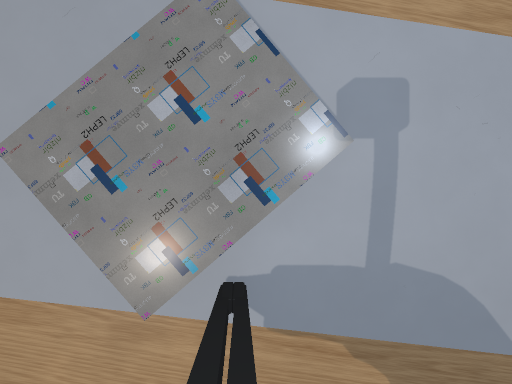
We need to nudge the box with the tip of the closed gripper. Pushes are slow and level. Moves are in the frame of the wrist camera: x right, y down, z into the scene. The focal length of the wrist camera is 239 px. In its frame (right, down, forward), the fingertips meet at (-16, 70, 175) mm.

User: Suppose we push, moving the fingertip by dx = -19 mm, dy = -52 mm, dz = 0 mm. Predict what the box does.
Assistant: It slides along with almost no turn.
